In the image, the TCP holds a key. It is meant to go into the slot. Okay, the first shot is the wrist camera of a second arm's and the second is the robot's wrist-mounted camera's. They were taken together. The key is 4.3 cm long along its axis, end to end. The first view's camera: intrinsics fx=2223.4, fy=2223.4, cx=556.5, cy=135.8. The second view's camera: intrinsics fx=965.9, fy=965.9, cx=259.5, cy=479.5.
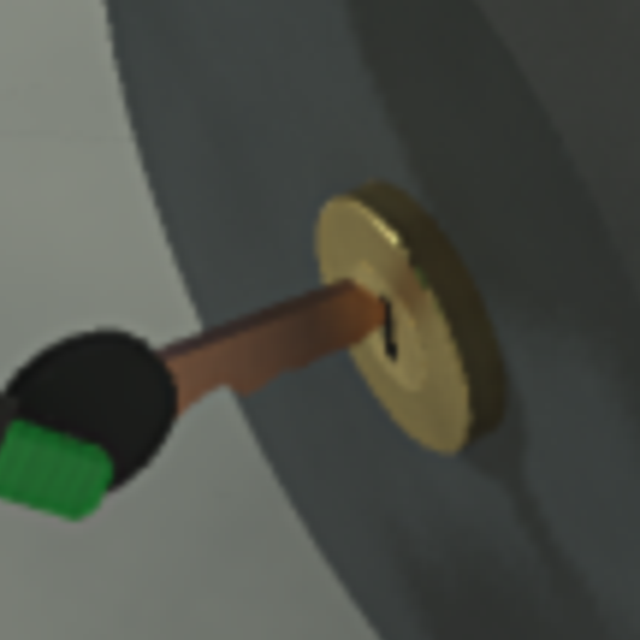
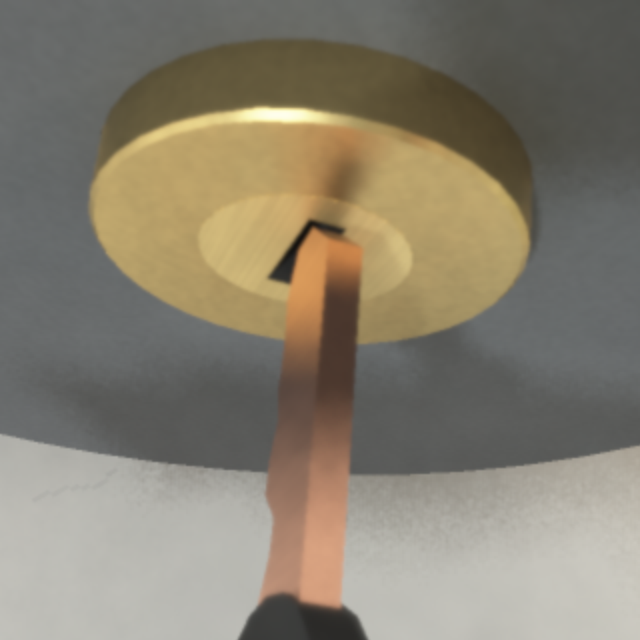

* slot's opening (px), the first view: (388, 327)
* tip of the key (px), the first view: (378, 306)
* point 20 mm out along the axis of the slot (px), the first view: (225, 408)
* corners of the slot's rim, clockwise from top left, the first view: (377, 288), (391, 302), (398, 366), (385, 352)
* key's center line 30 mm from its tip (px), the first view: (121, 405)
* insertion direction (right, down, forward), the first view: [0.81, -0.38, 0.44]
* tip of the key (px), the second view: (322, 243)
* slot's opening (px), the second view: (304, 254)
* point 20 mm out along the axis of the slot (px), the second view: (270, 531)
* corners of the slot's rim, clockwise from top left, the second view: (309, 217), (347, 228), (300, 287), (266, 278)
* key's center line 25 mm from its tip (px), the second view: (292, 610)
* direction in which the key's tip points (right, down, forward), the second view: [0.09, -0.92, 0.38]
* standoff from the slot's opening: 0.9 mm
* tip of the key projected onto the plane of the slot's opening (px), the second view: (323, 231)
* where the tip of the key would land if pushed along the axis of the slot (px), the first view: (385, 303)

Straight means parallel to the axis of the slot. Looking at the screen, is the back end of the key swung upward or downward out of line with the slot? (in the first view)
upward

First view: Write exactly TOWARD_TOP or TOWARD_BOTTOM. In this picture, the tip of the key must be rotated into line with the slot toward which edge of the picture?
TOWARD_TOP

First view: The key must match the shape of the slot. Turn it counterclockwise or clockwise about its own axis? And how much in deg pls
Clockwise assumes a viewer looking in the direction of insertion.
0°

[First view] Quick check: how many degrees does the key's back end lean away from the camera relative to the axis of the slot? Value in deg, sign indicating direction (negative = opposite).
-5

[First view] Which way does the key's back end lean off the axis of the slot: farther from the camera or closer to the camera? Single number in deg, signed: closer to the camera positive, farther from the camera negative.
5

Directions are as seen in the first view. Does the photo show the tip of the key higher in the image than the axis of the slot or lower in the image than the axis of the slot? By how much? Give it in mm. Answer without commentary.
higher, 2.5 mm

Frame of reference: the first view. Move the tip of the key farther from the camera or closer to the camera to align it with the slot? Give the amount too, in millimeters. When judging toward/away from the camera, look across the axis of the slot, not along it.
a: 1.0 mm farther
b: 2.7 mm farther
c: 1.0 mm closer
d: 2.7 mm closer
b

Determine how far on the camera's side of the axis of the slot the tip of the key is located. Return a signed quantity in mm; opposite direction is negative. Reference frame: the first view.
2.7

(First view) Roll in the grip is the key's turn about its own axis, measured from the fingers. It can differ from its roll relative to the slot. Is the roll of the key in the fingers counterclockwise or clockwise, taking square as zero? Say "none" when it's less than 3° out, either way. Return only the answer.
clockwise
